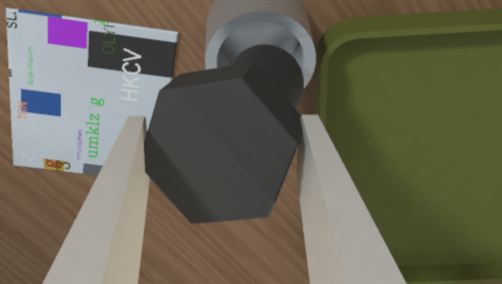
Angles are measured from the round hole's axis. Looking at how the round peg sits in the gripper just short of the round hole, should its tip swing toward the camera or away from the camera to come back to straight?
Its tip should swing 18.2° toward the camera.
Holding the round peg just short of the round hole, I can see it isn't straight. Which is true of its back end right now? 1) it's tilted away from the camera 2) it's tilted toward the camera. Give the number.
2
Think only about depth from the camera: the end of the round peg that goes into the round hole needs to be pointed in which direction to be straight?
Toward the camera
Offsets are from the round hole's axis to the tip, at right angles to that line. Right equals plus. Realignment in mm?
-1.3 mm
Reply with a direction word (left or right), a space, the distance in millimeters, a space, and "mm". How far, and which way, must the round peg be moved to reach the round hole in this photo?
left 1.3 mm
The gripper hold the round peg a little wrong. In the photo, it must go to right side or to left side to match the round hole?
Left side
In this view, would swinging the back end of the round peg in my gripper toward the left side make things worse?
Yes
